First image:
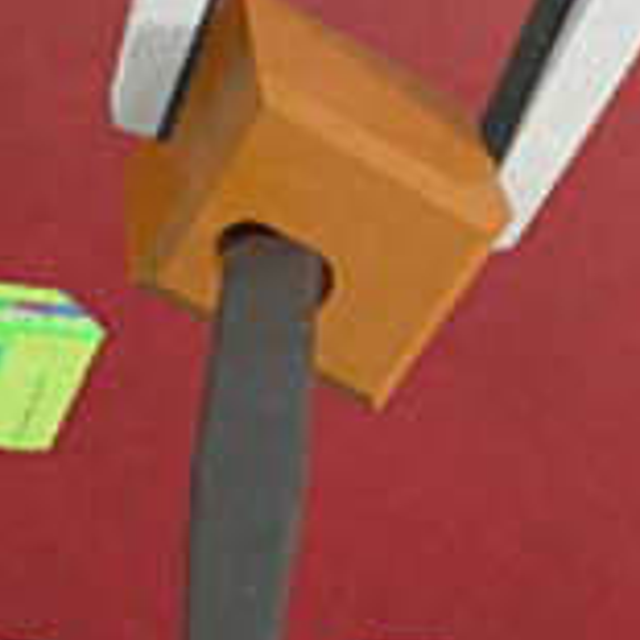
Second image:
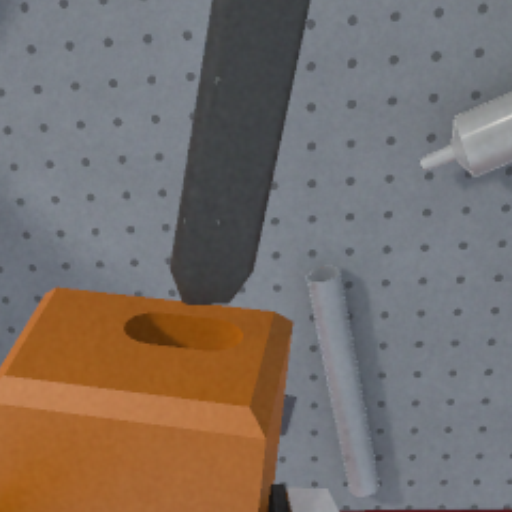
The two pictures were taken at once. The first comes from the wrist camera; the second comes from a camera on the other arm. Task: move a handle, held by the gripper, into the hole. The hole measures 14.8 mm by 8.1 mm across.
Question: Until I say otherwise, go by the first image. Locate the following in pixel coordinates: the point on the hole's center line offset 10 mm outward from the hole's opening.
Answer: (278, 306)
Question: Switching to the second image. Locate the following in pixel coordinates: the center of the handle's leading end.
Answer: (206, 300)
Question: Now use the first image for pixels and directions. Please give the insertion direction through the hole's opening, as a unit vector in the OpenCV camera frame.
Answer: [-0.01, -0.58, 0.82]
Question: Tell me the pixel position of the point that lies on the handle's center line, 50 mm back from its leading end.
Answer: (251, 450)
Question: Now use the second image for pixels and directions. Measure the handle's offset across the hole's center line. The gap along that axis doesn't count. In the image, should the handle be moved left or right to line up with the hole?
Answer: Left
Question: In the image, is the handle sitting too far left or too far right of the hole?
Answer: Right
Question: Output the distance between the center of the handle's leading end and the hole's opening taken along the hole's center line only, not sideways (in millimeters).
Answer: 6.8 mm
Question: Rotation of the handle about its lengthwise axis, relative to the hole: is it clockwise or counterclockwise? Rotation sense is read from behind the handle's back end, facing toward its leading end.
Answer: counterclockwise
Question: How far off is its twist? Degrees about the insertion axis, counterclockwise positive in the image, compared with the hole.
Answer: +30
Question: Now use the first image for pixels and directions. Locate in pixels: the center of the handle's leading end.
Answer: (272, 246)
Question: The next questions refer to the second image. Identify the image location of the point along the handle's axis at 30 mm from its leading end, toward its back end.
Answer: (256, 28)
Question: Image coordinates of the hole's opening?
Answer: (183, 331)
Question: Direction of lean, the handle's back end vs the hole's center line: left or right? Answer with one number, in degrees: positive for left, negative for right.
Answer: -6
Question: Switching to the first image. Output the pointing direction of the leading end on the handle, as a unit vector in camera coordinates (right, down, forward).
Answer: [0.10, -0.54, 0.84]
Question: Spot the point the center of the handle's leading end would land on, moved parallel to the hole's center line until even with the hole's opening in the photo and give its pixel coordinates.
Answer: (269, 222)
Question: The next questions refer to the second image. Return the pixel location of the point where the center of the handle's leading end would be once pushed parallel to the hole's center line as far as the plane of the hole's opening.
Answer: (203, 351)
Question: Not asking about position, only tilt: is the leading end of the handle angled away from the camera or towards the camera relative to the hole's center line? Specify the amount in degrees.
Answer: 0 deg
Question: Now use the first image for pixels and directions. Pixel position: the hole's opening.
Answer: (273, 268)
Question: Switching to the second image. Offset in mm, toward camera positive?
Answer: 4.8 mm
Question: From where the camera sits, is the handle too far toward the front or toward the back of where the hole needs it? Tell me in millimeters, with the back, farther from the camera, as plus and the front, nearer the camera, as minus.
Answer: -4.8 mm
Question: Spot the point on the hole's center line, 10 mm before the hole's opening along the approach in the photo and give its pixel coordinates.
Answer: (186, 255)
